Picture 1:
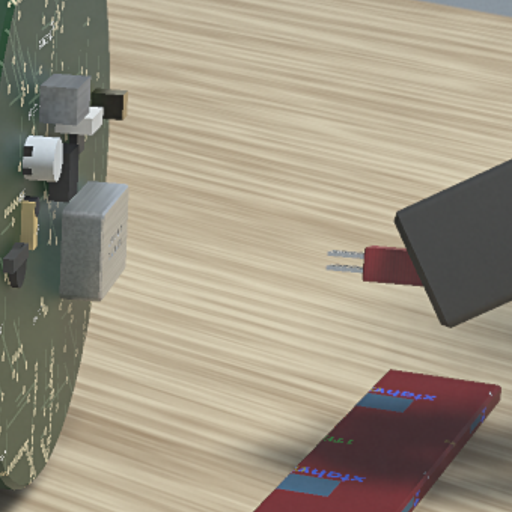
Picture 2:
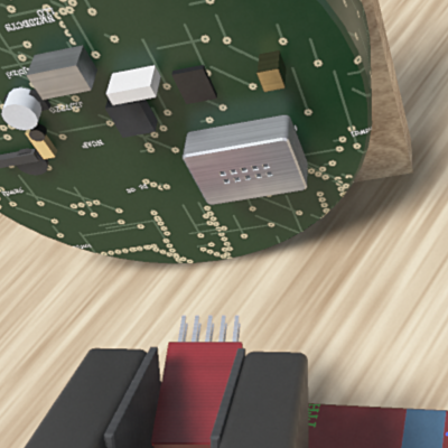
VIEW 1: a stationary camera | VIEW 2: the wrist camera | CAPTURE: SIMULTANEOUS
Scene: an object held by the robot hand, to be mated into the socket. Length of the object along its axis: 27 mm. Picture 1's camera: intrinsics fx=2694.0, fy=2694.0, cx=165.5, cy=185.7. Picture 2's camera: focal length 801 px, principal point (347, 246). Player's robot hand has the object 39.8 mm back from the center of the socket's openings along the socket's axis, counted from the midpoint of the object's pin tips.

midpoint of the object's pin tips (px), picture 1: (329, 259)
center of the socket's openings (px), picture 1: (115, 242)
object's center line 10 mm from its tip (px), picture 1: (385, 264)
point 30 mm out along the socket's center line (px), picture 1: (277, 256)
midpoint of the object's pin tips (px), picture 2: (211, 320)
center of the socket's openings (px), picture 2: (245, 173)
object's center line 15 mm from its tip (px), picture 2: (202, 389)
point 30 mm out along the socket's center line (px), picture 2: (233, 280)
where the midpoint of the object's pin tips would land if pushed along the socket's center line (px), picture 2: (231, 172)
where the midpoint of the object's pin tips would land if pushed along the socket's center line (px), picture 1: (112, 241)

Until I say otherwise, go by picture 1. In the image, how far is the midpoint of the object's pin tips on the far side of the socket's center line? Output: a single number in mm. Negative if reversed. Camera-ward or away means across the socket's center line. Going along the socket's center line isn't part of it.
-3

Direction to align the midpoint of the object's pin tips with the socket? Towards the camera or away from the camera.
away

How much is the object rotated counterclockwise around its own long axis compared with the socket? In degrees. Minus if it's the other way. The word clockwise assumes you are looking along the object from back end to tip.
-13

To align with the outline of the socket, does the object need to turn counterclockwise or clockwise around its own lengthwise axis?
counterclockwise

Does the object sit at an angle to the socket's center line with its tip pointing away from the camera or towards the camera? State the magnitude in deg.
0 degrees

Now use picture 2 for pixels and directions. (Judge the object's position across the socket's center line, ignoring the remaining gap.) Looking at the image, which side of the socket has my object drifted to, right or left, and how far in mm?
Left, 3 mm

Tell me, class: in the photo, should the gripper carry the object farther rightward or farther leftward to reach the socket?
It should carry it farther rightward.

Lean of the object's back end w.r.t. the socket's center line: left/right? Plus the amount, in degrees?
0 degrees
